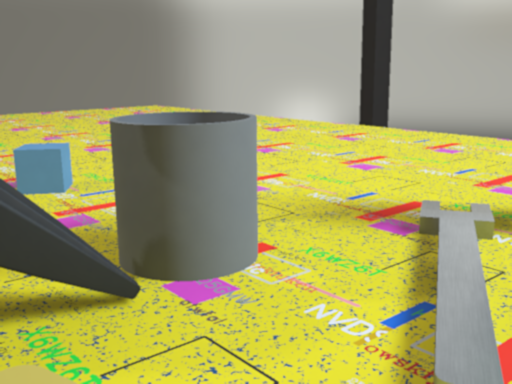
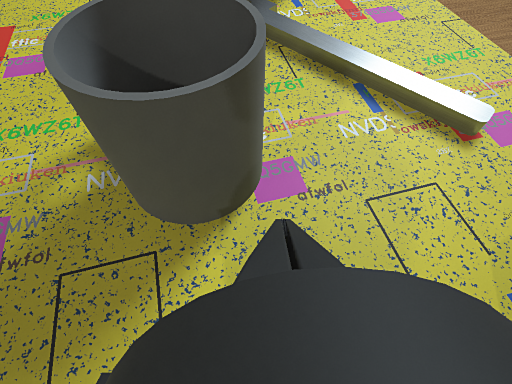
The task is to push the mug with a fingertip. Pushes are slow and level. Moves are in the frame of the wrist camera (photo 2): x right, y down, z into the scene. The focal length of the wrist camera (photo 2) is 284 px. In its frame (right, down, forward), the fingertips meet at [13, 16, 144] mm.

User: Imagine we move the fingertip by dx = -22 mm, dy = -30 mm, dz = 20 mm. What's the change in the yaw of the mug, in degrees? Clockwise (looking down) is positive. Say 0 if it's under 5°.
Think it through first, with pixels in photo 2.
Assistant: The push goes from [282, 223] to [240, 167].
In photo 2, it goes mostly up.
The center of mass is at [176, 118]. Projected to the push's height, it's at [187, 156].
The push's line passes right of the center of mass.
Pushing up, right of the center of mass, turns it counterclockwise.
Answer: -10
